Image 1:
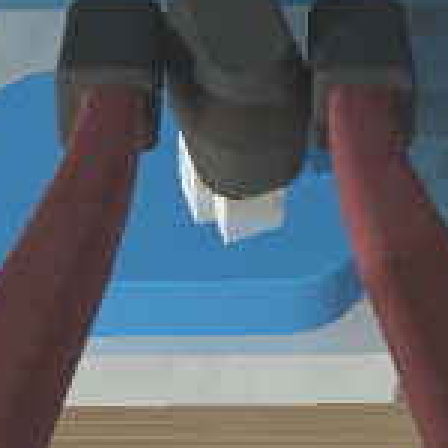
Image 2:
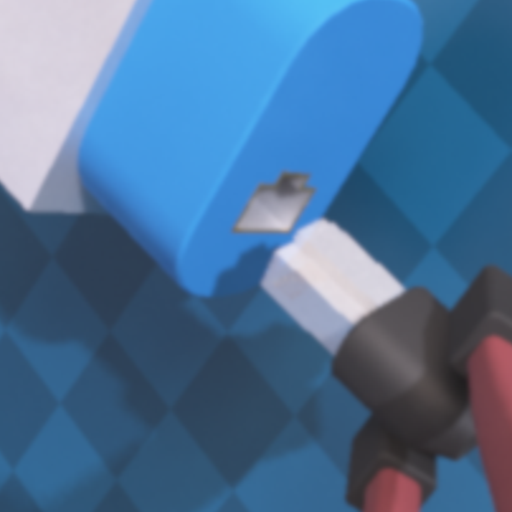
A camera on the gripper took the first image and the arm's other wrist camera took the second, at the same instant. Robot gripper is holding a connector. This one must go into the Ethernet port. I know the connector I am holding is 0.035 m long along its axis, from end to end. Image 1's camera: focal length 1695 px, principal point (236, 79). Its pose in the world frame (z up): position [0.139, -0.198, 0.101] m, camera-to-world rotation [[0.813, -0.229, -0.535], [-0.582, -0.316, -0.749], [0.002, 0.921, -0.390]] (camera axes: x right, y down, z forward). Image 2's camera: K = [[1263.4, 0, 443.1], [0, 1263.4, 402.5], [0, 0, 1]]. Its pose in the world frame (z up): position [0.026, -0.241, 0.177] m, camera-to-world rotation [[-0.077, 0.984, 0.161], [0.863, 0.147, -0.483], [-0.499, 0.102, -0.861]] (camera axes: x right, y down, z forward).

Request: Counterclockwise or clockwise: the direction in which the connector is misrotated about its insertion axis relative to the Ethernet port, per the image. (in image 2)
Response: counterclockwise
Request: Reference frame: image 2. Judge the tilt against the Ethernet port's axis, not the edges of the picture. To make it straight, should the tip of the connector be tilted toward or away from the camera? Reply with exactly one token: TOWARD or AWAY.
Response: AWAY
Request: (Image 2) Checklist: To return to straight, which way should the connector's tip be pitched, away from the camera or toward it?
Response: The tip should be pitched 8° away from the camera.
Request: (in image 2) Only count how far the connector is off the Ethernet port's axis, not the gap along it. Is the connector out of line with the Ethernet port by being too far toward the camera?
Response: Yes
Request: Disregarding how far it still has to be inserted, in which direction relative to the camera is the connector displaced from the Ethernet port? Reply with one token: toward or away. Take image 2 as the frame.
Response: toward
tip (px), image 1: (236, 190)
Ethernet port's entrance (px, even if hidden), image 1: (247, 162)
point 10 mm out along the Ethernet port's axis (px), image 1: (244, 131)
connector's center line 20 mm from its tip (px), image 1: (236, 101)
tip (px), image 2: (296, 253)
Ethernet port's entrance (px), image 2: (274, 209)
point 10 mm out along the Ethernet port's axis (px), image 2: (320, 253)
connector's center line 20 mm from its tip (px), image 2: (402, 352)
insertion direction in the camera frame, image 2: [-0.68, -0.67, 0.31]
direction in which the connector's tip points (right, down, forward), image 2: [-0.71, -0.67, 0.19]
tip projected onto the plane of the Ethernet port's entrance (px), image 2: (245, 202)
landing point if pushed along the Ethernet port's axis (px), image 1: (239, 221)
